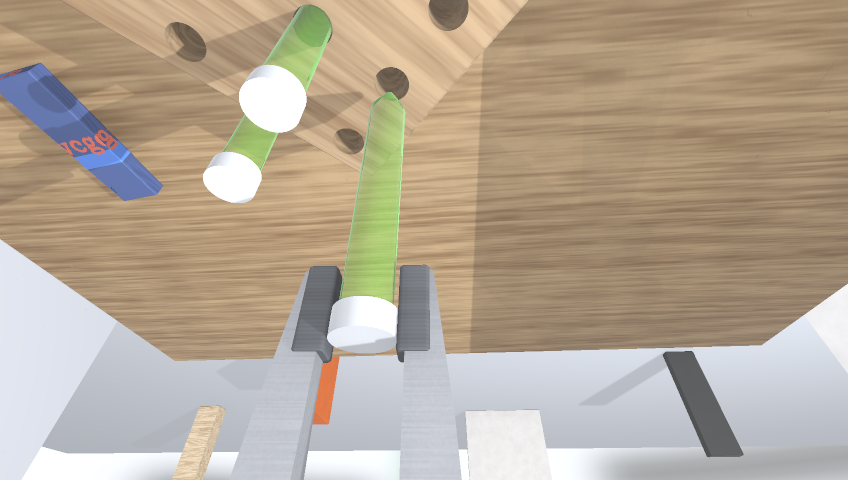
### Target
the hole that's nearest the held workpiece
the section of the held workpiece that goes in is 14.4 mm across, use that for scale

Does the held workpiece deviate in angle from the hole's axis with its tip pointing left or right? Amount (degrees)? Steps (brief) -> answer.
Tip at (389, 95)
50 mm back along its center line: (381, 174)
If it were straight, that would be at (380, 168)
The difference has a component of 1.3 px right
At about 2.91 px/mm, that's 1.3 / 2.91 = 0.4 mm
Its tail end leans asin(0.4 / 50) = 0° that way
=> 0°
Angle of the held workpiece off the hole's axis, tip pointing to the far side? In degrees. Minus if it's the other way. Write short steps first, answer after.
Tip at (389, 95)
50 mm back along its center line: (381, 174)
If it were straight, that would be at (380, 168)
The difference has a component of 5.5 px to the far side
At about 2.26 px/mm, that's 5.5 / 2.26 = 2.4 mm
Its tail end leans asin(2.4 / 50) = 3° that way, so its tip points to the near side
=> -3
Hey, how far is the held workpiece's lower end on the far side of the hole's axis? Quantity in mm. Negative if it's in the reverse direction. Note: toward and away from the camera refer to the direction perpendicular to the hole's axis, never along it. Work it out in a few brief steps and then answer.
Tip at (389, 95), hole at (391, 84)
Gap along the axis ≈ 9.2 mm
Pushed straight in, it lands at (391, 85)
Its miss has a component of 0.9 px to the far side
Scale that way ≈ 2.14 px/mm
Offset = 0.9 / 2.14 = 0.4 mm
=> +0.4
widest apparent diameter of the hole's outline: 36 px
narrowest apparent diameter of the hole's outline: 33 px
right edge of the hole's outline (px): (408, 87)
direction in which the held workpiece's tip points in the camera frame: [0.01, -0.79, 0.62]
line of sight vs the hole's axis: 27°
